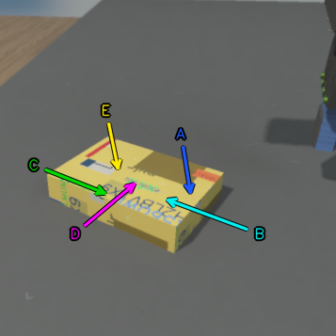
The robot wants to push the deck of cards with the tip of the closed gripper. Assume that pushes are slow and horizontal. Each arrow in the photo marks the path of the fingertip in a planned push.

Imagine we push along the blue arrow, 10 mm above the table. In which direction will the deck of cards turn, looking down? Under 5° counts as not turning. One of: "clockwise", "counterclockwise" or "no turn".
clockwise

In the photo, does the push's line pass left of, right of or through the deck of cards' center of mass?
Right of it

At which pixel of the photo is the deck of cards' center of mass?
(135, 185)

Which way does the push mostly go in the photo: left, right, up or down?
down

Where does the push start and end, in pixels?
From (183, 147) to (190, 192)
